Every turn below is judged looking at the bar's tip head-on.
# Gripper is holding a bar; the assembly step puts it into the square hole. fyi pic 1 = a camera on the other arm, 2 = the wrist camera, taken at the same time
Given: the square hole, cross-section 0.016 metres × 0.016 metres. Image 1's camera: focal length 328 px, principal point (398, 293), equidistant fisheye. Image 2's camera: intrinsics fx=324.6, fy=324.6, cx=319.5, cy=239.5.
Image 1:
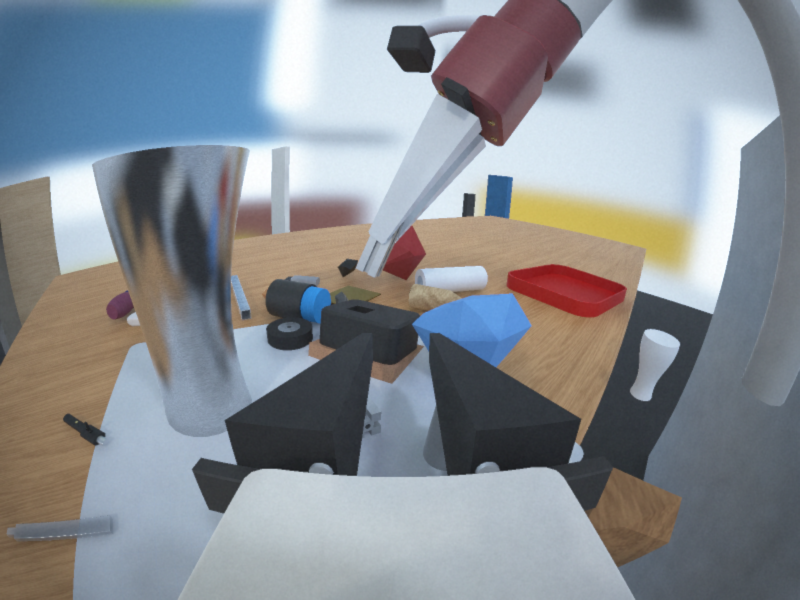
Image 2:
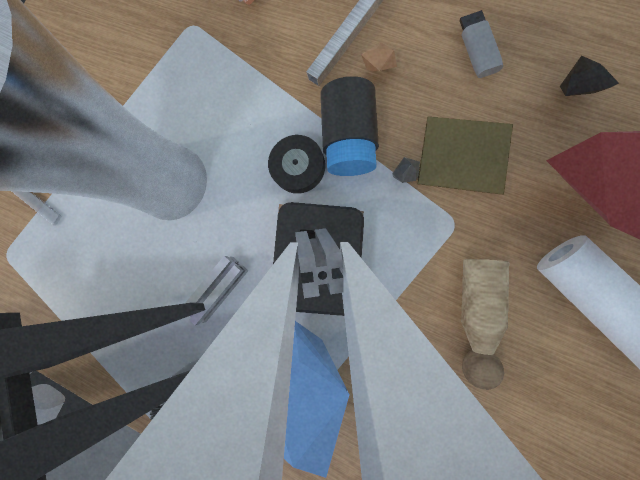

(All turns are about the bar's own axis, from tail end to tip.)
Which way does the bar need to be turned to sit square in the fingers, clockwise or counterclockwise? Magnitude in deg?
counterclockwise, 6°
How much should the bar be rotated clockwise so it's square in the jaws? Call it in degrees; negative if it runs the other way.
-6
